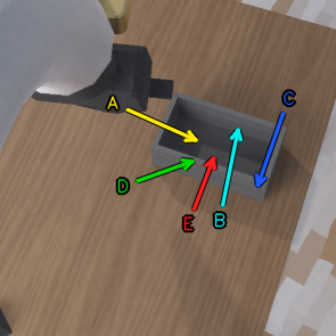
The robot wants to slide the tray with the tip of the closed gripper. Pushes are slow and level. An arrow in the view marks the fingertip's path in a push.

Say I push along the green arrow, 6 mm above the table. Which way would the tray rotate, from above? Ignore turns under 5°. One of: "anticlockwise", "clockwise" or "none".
clockwise
